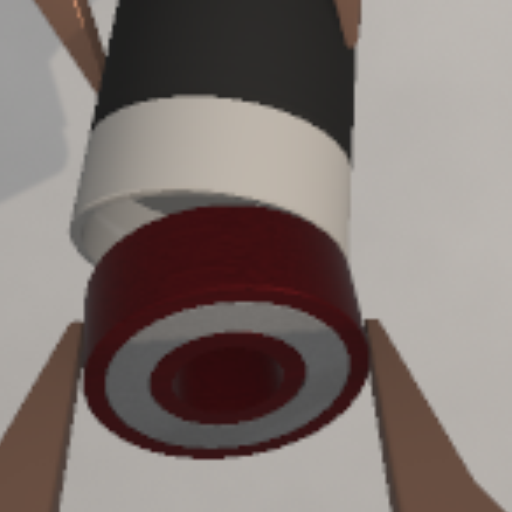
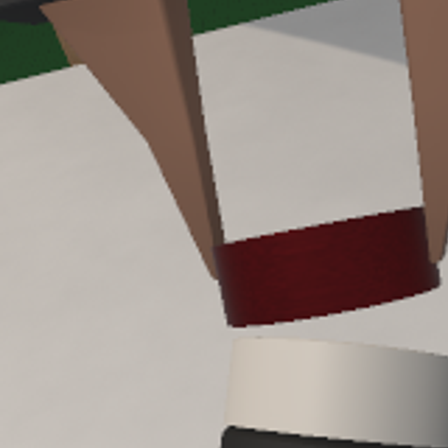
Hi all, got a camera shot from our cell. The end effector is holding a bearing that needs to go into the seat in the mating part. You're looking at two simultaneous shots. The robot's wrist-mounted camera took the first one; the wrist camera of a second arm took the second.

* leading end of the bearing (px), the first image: [219, 298]
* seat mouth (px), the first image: [207, 253]
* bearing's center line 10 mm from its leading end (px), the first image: [225, 352]
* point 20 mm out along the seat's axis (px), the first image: [192, 376]
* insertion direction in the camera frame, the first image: [0.10, -0.83, 0.56]
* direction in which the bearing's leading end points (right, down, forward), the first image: [-0.10, -0.62, 0.78]
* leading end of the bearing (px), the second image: [334, 303]
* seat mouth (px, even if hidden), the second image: [351, 353]
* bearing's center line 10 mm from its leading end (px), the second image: [324, 251]
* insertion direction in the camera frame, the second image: [-0.10, 0.99, -0.10]
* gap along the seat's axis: 8.9 mm
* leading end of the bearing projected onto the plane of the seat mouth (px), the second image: [329, 349]
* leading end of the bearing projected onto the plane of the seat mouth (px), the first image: [225, 245]
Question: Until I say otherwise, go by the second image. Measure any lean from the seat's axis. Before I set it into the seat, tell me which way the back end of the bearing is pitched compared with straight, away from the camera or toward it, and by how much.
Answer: Toward the camera by 13°
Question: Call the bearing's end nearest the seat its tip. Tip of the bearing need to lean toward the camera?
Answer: Yes
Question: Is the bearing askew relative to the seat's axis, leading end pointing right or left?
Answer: right
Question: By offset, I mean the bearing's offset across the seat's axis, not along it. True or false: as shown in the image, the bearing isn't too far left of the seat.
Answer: False
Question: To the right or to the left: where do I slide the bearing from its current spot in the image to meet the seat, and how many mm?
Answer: To the right, 4.2 mm
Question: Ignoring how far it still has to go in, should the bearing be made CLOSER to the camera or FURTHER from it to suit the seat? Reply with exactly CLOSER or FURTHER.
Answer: FURTHER
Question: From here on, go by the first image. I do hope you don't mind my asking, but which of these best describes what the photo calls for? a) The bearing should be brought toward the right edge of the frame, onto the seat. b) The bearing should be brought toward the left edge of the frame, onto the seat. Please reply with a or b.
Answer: b
